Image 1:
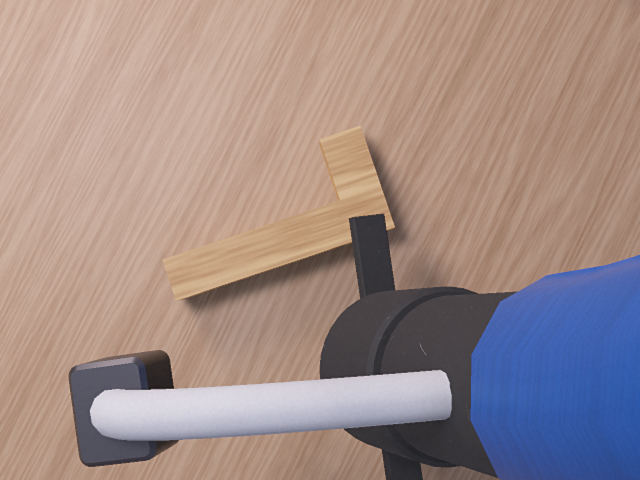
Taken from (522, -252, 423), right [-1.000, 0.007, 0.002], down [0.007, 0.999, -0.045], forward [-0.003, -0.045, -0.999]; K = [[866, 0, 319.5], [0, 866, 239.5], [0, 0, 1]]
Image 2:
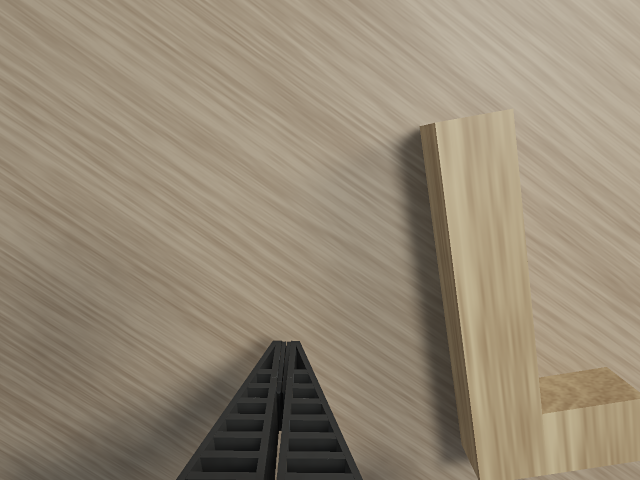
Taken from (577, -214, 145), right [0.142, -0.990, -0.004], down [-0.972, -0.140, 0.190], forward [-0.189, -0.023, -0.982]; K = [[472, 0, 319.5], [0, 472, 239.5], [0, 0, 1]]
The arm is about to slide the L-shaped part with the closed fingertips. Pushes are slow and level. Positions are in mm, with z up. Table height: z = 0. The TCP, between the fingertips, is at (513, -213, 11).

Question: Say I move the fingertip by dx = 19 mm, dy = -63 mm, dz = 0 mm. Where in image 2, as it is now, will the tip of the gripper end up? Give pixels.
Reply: (503, 328)

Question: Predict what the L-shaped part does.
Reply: It slides along with almost no turn.
